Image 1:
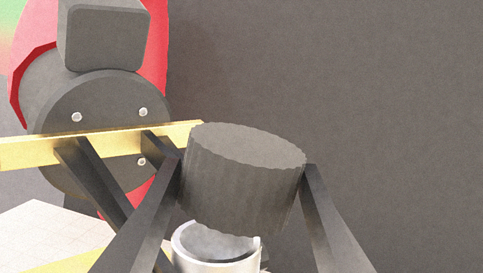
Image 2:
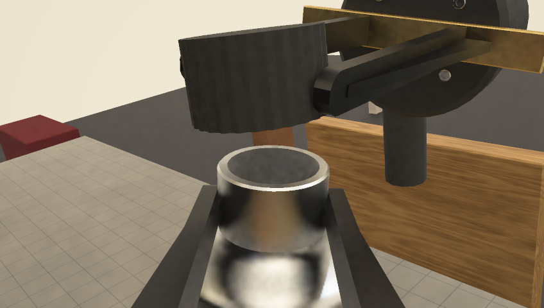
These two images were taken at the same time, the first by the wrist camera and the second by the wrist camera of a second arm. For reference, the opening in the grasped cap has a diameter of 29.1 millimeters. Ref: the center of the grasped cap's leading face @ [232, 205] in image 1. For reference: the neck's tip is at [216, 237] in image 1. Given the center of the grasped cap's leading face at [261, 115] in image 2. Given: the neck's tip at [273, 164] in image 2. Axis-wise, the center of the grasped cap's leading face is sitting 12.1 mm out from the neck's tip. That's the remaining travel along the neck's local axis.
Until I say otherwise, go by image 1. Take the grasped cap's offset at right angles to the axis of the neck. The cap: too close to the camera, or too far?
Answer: Too close
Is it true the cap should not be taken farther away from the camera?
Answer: No
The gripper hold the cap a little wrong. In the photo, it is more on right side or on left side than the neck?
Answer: Right side
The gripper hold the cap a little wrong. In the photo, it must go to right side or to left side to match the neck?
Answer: Left side
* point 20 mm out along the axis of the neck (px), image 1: [220, 179]
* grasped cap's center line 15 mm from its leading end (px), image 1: [244, 160]
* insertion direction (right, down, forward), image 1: [-0.07, 0.95, 0.30]
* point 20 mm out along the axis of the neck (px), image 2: [275, 86]
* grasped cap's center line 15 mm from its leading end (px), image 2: [254, 54]
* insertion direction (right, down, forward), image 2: [-0.02, 0.93, 0.37]
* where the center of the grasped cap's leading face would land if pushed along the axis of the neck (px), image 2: [261, 159]
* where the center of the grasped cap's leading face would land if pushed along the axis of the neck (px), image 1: [230, 239]
